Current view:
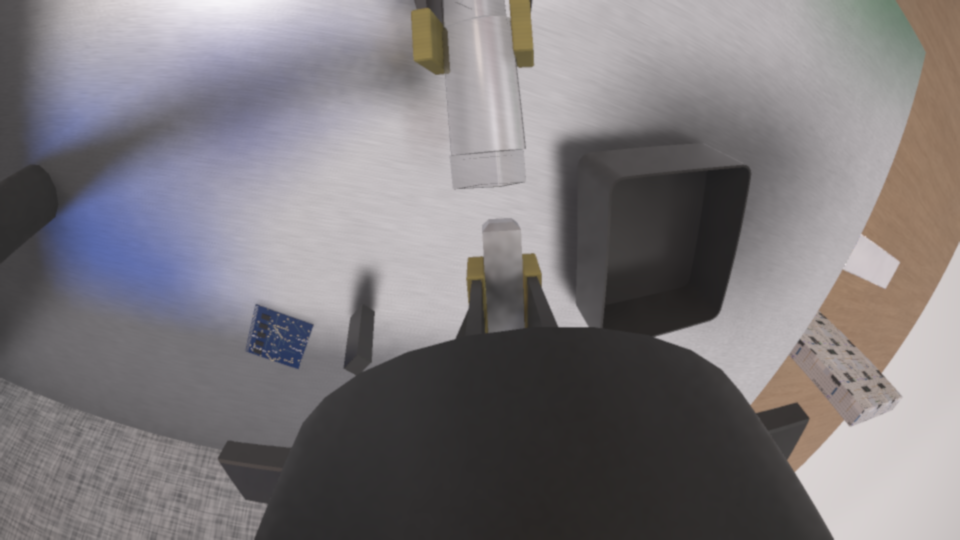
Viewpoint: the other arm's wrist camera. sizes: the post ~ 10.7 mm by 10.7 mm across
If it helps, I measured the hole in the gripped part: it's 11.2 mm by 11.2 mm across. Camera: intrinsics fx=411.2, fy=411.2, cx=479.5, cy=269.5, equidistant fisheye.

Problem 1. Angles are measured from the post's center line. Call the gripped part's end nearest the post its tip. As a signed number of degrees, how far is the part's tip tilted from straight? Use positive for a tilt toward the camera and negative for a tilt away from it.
+2.0°
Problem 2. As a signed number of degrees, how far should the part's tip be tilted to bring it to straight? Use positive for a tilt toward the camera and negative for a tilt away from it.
-2.0°
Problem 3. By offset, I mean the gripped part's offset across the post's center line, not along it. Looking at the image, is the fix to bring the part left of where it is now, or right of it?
The fix is to bring it right.
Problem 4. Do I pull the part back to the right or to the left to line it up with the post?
right
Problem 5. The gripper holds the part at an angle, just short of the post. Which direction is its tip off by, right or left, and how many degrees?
Right, 1.5 degrees
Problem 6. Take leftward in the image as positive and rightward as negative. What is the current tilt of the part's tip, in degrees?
-1.5°
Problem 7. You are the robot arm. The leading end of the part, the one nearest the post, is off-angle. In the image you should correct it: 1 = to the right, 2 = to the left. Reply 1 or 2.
2
